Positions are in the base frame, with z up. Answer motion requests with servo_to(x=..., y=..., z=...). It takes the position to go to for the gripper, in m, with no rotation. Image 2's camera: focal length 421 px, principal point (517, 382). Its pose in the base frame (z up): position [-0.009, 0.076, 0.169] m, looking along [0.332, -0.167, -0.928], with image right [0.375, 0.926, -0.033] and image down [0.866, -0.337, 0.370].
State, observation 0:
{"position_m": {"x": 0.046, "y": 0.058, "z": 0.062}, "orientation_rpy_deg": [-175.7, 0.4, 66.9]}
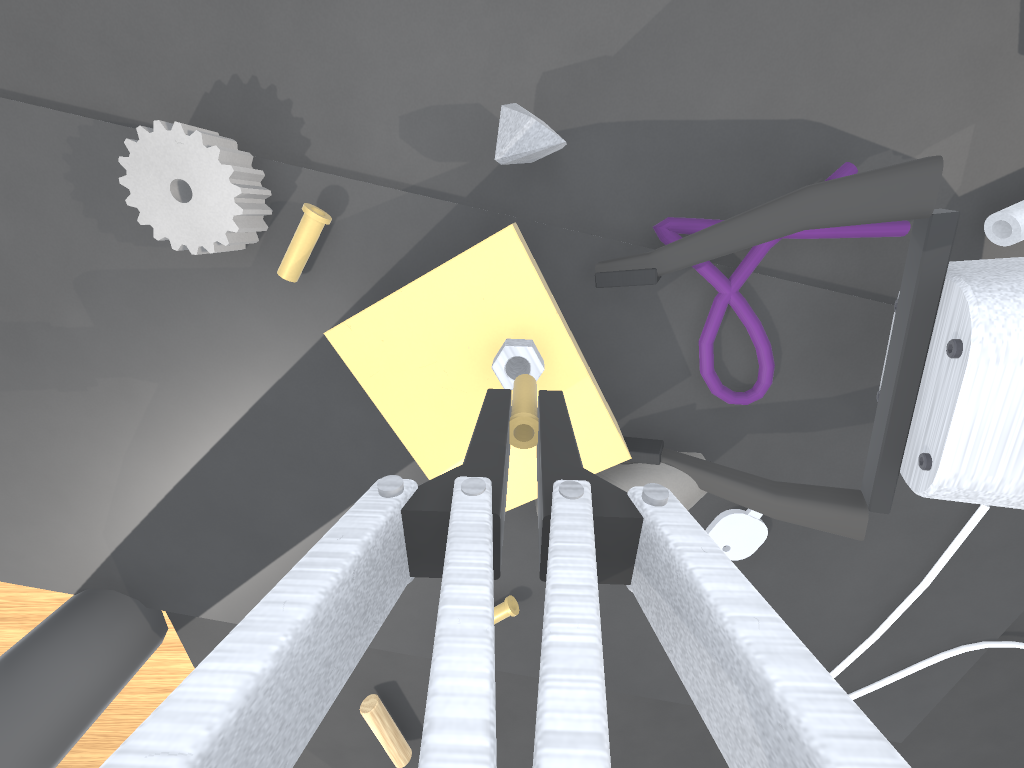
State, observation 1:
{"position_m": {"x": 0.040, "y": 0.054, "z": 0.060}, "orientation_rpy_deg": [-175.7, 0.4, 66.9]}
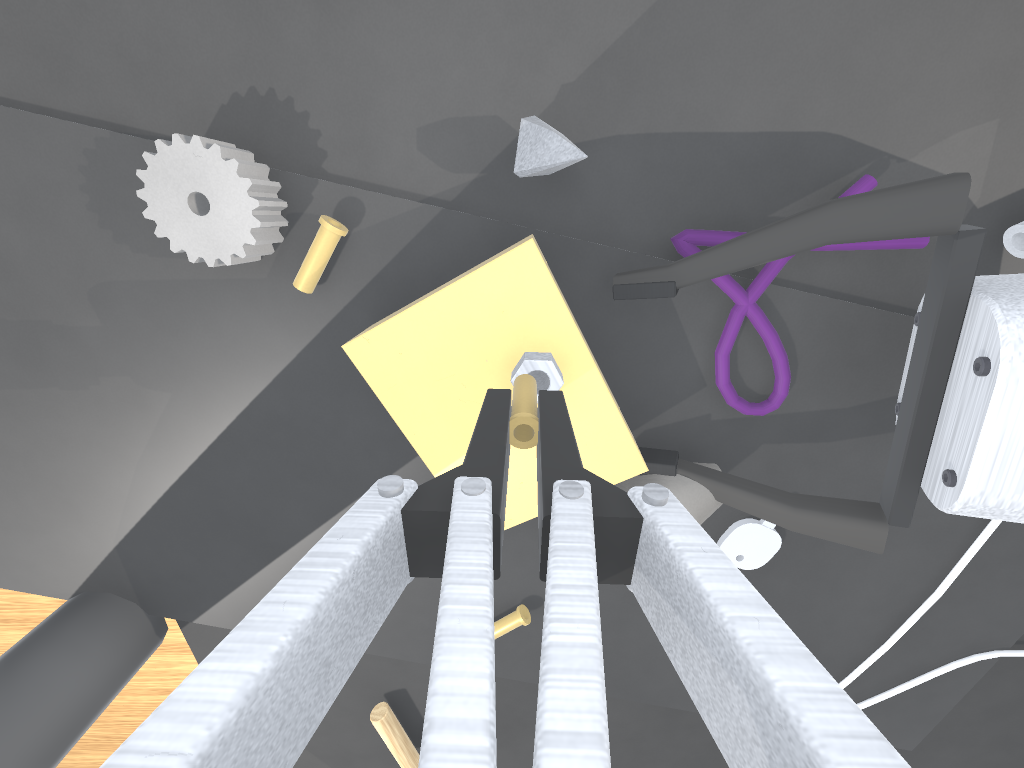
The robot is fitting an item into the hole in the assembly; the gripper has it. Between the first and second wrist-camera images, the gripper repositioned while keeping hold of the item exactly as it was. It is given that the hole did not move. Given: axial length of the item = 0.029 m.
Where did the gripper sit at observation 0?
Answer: {"x": 0.046, "y": 0.058, "z": 0.062}

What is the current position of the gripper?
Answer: {"x": 0.040, "y": 0.054, "z": 0.060}

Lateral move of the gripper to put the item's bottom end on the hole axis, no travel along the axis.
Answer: servo_to(x=0.042, y=0.058, z=0.060)

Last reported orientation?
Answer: [-175.7, 0.4, 66.9]

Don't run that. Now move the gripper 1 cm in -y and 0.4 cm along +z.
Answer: servo_to(x=0.040, y=0.044, z=0.064)
